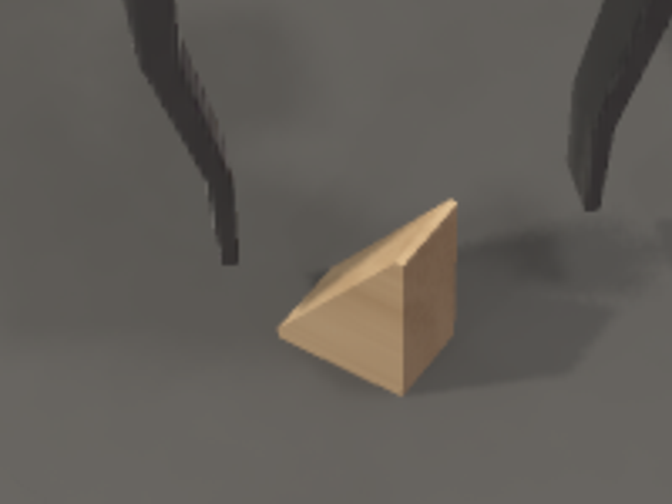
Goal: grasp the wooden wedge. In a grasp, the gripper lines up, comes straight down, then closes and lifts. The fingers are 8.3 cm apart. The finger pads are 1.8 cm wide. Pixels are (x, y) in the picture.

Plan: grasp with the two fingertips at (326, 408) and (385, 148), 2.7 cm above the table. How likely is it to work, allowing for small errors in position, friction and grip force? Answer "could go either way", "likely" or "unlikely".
could go either way
